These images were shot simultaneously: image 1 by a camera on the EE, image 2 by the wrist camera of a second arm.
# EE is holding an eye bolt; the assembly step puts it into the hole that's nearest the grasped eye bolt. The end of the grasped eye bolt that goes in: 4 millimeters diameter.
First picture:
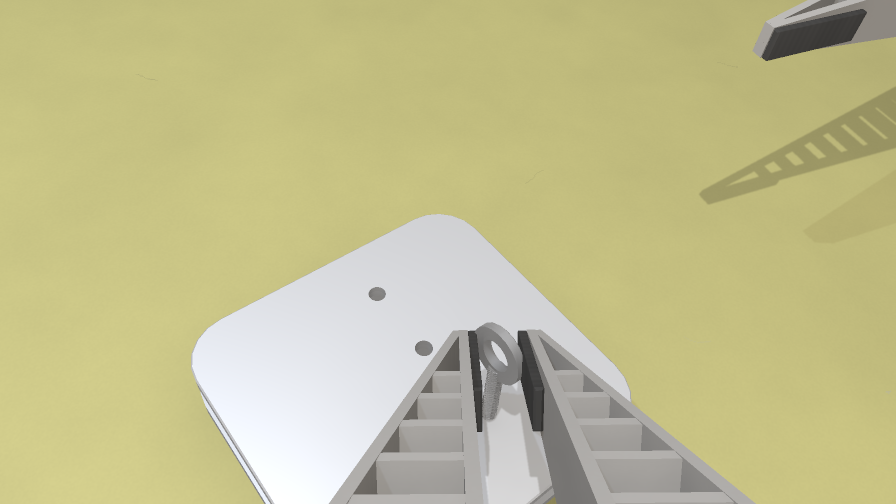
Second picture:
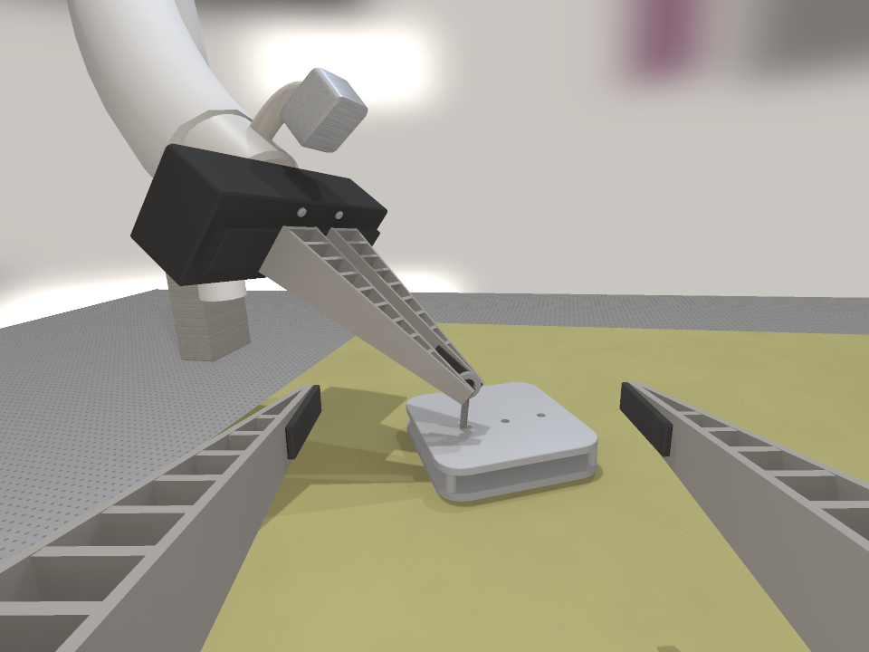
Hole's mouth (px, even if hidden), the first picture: [476, 408]
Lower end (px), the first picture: [488, 413]
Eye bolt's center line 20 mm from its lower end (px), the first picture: [497, 363]
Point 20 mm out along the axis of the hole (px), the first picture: [486, 367]
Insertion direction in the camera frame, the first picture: [-0.09, 0.64, 0.77]
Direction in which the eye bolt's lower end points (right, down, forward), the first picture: [-0.06, 0.72, 0.69]
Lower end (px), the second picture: [462, 427]
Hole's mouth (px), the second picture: [467, 427]
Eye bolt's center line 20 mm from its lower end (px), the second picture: [466, 392]
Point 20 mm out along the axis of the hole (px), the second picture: [466, 391]
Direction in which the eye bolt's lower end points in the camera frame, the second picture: [-0.08, 0.96, 0.28]
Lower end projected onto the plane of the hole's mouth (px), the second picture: [462, 428]
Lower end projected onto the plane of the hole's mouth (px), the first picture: [487, 415]

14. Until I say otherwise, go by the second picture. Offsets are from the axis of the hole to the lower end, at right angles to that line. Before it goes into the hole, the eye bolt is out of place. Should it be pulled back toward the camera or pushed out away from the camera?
Pushed out

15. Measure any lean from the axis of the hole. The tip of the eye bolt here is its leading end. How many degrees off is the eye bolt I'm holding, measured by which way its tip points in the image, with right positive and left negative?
-7°

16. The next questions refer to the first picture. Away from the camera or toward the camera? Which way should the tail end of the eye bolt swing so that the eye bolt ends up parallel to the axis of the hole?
Toward

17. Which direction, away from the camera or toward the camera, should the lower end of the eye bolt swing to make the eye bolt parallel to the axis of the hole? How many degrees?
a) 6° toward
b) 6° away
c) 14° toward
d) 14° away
b
